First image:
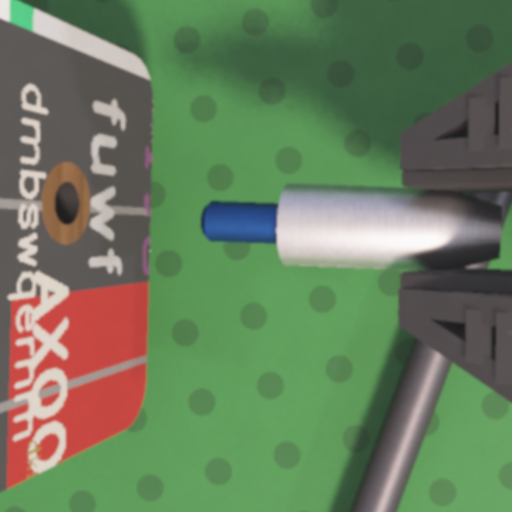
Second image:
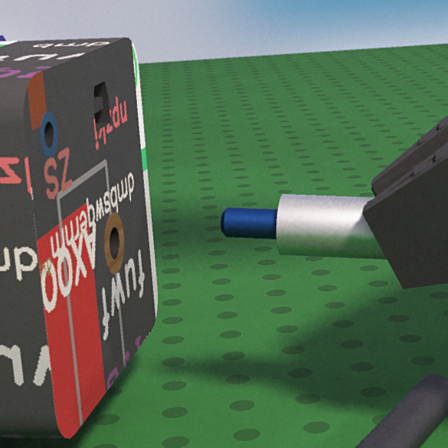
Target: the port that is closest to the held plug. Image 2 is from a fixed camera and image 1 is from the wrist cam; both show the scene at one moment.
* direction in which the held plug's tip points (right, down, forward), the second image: [-0.99, -0.03, 0.13]
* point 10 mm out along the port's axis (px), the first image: (136, 204)
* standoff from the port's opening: 21.7 mm
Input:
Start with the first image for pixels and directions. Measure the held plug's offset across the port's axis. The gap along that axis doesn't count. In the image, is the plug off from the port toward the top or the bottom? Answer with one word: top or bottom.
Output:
bottom
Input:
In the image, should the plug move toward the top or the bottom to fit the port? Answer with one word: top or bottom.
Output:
top
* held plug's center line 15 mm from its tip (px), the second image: (303, 225)
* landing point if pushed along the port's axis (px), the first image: (47, 217)
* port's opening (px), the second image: (114, 243)
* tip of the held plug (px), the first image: (205, 220)
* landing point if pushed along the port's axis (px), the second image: (108, 223)
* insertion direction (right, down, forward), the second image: [-0.99, 0.02, 0.13]
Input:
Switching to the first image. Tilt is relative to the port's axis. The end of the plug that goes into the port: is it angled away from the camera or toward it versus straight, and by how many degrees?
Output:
Toward the camera, 3°
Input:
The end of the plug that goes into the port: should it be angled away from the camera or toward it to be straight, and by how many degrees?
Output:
Away from the camera, 3°
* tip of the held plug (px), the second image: (223, 222)
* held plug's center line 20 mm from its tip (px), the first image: (354, 226)
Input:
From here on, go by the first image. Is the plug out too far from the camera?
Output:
No
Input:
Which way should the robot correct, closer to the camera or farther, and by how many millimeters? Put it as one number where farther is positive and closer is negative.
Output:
+4.5 mm
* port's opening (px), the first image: (67, 203)
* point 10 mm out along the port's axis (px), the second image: (165, 242)
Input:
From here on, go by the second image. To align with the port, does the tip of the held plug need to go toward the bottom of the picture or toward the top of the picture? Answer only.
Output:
down
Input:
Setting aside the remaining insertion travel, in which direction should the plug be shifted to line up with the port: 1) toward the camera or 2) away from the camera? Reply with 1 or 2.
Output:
2
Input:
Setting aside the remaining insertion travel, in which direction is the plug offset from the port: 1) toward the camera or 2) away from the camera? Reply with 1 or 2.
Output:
1
